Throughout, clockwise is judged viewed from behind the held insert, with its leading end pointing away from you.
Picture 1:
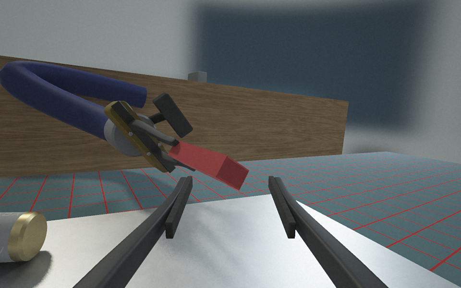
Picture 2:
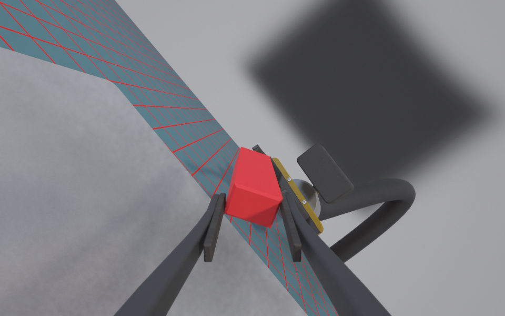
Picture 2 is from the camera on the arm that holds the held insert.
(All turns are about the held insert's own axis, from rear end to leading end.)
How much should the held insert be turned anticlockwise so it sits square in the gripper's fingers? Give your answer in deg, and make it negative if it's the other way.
19

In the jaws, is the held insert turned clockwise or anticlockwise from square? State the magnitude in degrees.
19° clockwise
